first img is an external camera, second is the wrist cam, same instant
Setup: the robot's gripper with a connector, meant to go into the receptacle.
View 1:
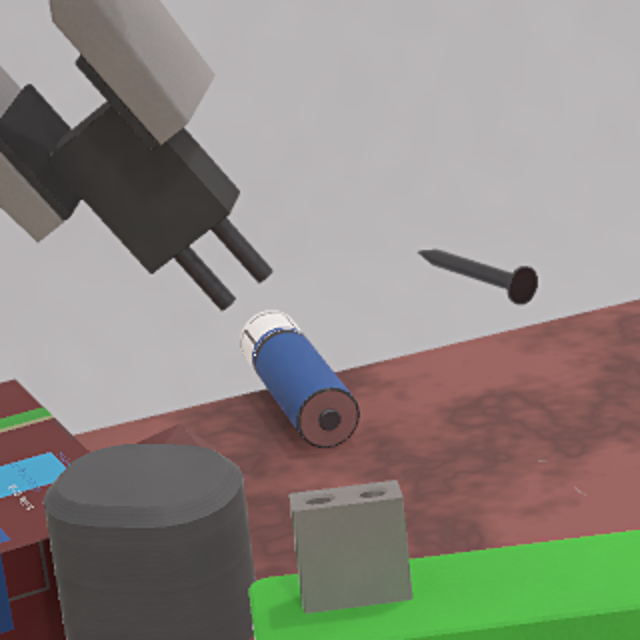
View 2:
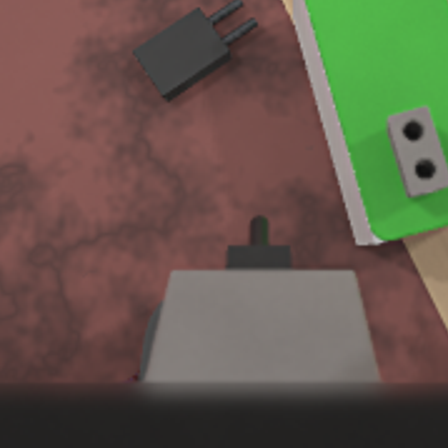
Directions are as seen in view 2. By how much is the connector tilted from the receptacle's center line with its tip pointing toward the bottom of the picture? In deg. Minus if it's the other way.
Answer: -33

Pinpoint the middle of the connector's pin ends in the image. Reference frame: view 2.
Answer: (259, 244)

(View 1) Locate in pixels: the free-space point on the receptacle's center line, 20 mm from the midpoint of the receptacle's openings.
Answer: (331, 367)

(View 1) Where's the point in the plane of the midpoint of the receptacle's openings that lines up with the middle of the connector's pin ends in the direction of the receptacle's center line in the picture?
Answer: (265, 442)

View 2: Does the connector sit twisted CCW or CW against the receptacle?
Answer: It sits twisted 17° CW.

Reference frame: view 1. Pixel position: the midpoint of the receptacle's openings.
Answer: (345, 495)

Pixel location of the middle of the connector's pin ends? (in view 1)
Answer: (247, 290)

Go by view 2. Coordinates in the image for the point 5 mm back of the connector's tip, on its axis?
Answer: (259, 263)

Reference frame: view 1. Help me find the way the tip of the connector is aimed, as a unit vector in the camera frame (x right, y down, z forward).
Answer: [0.65, 0.71, 0.29]

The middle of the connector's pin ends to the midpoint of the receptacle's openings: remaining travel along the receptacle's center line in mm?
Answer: 25.3 mm

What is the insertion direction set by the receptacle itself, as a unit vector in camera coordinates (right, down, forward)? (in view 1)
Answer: [0.11, 0.94, 0.33]

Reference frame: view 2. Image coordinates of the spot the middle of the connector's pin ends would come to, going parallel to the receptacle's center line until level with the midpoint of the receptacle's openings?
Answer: (281, 240)

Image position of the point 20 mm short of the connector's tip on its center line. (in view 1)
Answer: (163, 196)

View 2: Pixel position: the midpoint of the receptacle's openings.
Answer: (419, 150)

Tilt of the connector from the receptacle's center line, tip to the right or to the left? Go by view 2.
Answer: Left

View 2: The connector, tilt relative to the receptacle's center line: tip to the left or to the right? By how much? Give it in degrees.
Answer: 8° left

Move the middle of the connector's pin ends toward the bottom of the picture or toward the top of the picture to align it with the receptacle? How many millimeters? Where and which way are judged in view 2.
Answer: 17.8 mm up
